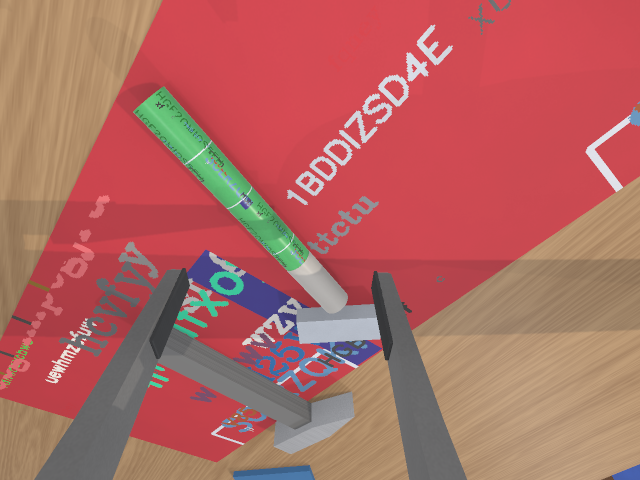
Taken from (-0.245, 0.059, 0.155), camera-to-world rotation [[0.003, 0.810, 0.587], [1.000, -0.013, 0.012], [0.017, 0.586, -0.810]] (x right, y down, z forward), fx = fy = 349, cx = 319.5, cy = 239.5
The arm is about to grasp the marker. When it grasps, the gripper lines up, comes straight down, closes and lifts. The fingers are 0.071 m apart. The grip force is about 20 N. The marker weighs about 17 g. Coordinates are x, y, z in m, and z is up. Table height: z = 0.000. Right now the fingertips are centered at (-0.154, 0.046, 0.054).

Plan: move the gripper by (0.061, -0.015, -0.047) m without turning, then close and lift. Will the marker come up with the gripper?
No
